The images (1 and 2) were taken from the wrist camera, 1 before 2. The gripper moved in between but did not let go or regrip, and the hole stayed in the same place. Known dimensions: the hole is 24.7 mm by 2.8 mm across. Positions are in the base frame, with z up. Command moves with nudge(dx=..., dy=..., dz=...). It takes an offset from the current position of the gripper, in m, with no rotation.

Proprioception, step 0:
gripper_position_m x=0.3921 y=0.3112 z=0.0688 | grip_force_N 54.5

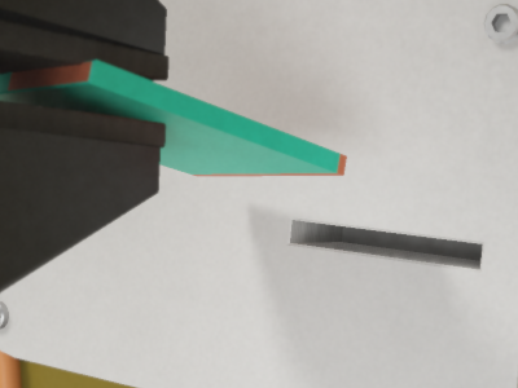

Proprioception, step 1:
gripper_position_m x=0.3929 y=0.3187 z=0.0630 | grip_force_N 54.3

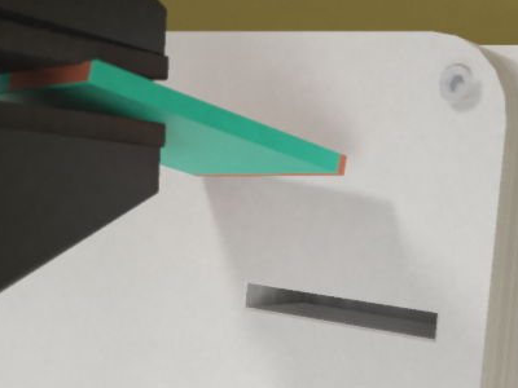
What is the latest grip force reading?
54.3 N
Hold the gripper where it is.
nudge(dx=0.0000, dy=0.0000, dz=0.0000)
